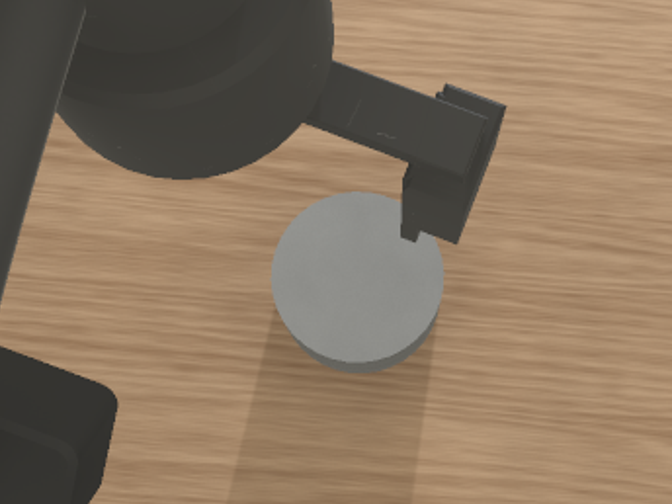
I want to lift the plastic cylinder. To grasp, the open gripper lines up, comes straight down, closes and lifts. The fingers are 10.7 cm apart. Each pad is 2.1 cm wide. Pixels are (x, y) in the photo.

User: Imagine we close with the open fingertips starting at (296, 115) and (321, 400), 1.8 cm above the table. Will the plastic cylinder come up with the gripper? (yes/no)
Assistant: yes
